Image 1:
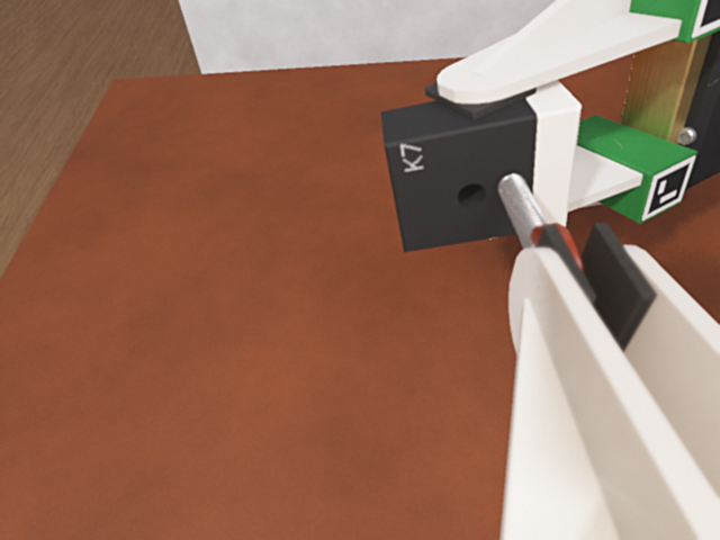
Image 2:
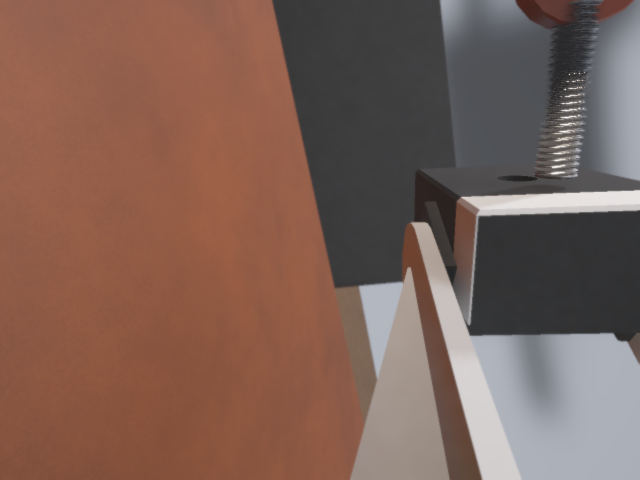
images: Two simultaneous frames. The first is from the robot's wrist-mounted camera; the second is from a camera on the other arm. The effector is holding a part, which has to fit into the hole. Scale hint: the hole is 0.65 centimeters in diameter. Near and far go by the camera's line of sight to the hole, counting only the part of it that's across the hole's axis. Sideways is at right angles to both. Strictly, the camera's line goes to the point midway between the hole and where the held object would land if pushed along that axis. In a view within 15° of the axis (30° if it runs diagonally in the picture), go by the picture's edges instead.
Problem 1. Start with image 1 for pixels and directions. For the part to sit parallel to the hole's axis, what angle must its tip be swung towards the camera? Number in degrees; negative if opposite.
0
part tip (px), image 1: (511, 185)
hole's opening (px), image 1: (471, 195)
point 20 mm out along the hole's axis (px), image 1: (490, 251)
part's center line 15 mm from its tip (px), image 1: (530, 225)
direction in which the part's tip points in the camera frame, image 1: [0.00, -0.67, 0.74]
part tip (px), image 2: (555, 176)
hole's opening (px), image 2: (516, 178)
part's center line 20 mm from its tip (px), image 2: (574, 31)
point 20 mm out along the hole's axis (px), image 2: (529, 53)
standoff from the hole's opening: 1.5 mm
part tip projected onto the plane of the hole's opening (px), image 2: (553, 186)
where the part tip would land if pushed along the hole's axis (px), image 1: (509, 182)

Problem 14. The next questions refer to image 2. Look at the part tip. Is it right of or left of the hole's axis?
right

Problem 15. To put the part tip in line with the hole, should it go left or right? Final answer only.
left

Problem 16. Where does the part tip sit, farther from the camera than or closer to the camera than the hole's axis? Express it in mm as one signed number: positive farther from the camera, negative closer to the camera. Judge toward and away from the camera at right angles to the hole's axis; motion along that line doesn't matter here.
-6.9
